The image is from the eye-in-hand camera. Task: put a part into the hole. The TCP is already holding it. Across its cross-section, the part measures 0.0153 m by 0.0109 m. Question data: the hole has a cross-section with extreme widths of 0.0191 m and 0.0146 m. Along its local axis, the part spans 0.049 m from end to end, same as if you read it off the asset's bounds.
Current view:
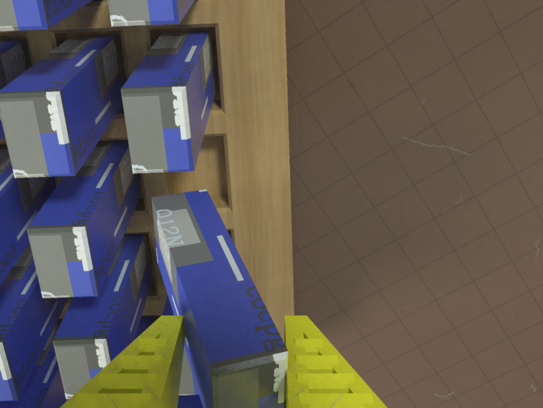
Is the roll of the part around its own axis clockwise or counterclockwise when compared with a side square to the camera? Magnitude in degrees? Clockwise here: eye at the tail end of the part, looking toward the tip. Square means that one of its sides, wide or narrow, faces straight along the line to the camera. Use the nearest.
Clockwise, 15°
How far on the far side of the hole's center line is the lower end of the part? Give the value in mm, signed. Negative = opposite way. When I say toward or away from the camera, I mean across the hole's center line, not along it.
-1.9
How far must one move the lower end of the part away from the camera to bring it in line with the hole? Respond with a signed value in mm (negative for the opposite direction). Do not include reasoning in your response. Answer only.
1.9
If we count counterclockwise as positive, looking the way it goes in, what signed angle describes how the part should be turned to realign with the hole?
2°
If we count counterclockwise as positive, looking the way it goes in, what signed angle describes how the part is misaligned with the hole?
-2°
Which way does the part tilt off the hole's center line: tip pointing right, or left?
Left
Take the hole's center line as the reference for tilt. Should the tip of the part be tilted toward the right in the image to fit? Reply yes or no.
yes
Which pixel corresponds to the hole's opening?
[196, 175]
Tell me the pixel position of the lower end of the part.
[180, 224]
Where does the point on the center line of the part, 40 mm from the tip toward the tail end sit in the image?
[235, 360]
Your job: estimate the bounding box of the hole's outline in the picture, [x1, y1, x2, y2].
[161, 137, 228, 211]
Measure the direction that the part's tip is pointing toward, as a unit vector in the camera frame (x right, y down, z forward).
[-0.32, -0.49, 0.81]
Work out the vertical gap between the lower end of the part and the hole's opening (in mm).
29.3 mm
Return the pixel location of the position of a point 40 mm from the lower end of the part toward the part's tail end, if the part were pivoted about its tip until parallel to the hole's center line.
[146, 352]
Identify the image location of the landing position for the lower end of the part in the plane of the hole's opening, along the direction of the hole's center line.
[195, 167]
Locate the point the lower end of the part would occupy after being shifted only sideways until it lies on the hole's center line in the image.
[181, 232]
